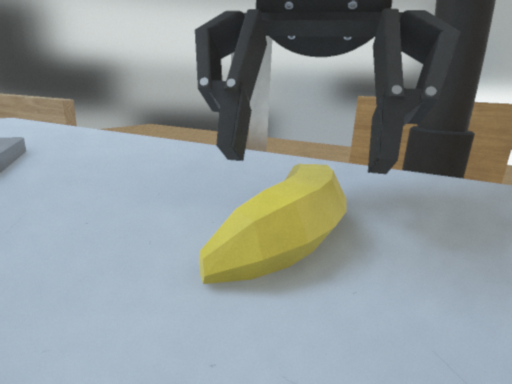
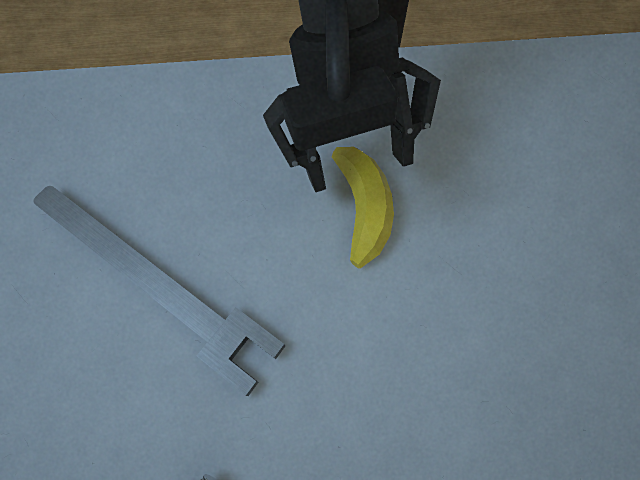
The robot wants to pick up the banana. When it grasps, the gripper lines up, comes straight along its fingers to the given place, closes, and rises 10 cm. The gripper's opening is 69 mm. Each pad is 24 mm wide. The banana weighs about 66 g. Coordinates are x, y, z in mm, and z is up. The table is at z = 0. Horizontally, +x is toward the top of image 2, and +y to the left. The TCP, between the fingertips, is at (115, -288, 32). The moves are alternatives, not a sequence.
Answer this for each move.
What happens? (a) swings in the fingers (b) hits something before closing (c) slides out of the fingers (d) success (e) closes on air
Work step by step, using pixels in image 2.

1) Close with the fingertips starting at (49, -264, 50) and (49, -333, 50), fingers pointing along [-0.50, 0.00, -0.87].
Open fingertips: (333, 234) and (421, 233)
Their height above the table: 50 mm
Way in: clear.
Between the pads: nothing. They close 30 mm short of it.
Answer: e

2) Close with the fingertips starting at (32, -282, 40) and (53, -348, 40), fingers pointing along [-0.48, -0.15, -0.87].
Open fingertips: (357, 258) and (438, 233)
Their height above the table: 40 mm
Way in: clear.
Between the pads: nothing. They close 14 mm to the side of it.
Answer: e

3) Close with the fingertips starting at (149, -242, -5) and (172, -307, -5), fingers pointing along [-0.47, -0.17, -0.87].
Open fingertips: (310, 159) and (375, 139)
Their height above the table: -5 mm
Way in: a finger hits the table at (371, 122).
Answer: b
